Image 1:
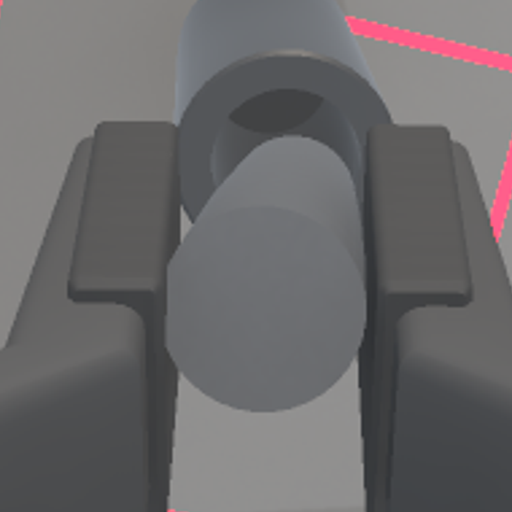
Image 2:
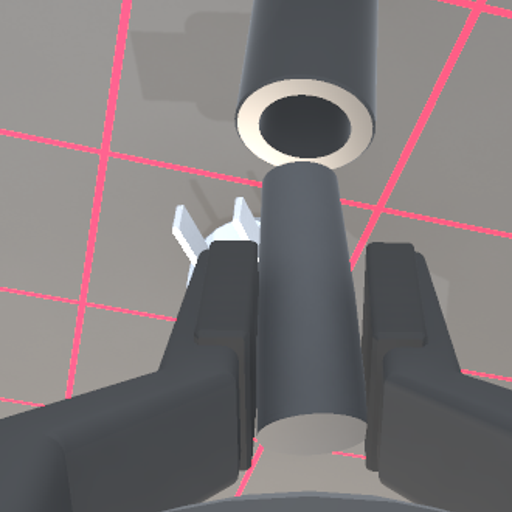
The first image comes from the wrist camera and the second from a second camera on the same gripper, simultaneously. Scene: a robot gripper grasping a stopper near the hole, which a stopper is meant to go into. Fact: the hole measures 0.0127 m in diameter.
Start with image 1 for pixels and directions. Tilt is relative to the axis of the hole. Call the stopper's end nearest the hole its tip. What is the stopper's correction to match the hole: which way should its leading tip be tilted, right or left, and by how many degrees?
Left, 5 degrees

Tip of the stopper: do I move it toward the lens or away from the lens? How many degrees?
Toward the lens, 7°
